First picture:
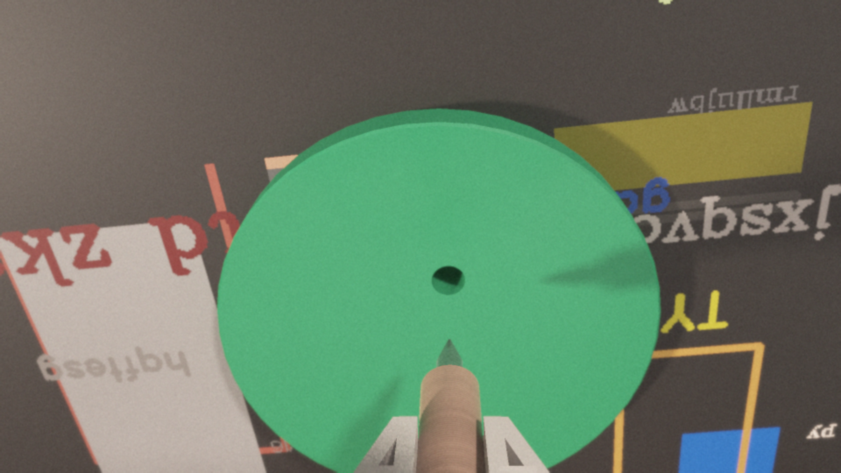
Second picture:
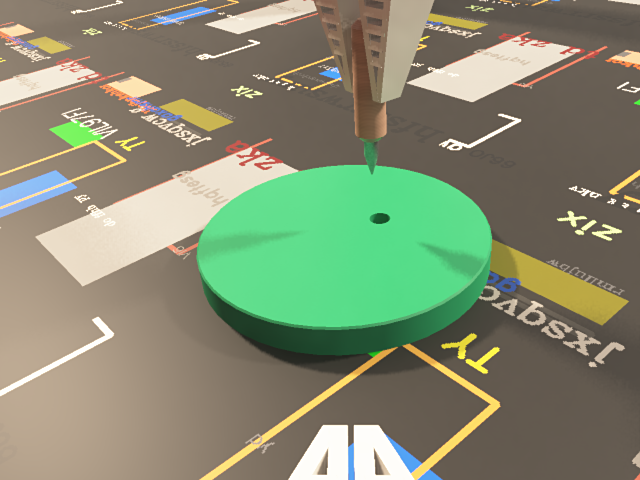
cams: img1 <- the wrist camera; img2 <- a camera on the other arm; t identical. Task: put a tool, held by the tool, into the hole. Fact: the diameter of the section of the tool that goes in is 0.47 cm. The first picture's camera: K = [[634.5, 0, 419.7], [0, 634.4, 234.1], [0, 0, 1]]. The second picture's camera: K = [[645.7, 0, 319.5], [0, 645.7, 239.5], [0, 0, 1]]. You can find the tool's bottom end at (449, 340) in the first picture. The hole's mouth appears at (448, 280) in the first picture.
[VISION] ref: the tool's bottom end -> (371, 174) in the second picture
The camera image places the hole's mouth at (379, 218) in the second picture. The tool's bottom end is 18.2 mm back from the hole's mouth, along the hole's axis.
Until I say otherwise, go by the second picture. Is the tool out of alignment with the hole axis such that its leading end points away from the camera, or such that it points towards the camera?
towards

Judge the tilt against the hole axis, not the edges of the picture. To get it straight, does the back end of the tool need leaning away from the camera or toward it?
Toward the camera

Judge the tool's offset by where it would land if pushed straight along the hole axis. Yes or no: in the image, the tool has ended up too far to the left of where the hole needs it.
Yes

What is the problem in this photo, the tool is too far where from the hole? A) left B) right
A

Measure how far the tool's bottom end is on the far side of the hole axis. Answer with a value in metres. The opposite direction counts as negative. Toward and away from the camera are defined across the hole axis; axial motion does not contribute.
-0.0014

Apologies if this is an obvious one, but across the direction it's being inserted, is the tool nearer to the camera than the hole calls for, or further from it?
nearer

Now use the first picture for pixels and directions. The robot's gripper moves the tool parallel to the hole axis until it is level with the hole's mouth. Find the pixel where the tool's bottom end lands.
(447, 290)

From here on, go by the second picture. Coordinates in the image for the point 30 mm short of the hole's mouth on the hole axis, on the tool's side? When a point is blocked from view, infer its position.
(377, 139)

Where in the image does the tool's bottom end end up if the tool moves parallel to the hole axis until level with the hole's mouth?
(373, 220)

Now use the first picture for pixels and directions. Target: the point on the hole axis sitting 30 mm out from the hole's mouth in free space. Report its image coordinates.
(452, 368)

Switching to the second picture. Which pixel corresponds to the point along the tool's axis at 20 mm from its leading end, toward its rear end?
(370, 116)

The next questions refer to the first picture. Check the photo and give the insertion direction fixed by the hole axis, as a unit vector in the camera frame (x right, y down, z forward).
[0.01, -0.44, 0.90]

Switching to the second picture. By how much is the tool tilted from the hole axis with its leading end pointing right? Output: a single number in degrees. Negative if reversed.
-1
